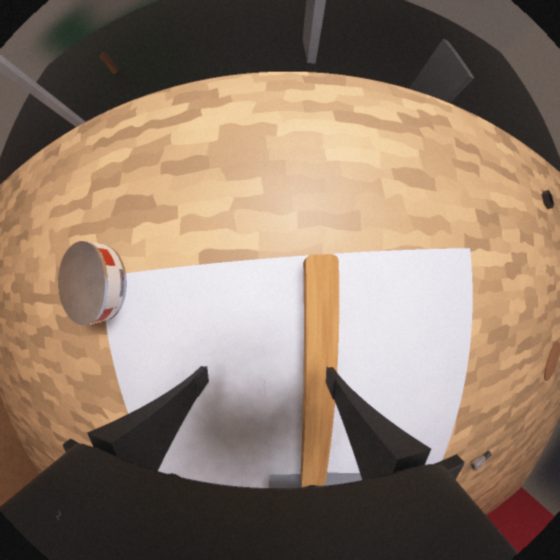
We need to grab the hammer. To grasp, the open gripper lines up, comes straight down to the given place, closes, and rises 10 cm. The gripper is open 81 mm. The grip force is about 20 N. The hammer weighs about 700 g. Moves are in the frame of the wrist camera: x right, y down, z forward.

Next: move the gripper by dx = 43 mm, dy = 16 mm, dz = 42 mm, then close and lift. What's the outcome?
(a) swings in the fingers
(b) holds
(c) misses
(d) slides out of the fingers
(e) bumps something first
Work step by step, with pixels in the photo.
Open fingertips: (271, 373) and (361, 369)
Their height above the table: 13 mm
Way in: clear.
The fingers overlap it by 9 mm from their tips.
Width at the pads: 26 mm
Once gripped, the pads press on it head-on.
Weight: about 700 g
Center of mass: (309, 480), 148 mm horizontally from the middle of where it's gripped
That's more twist than the pads can resist.
Answer: a
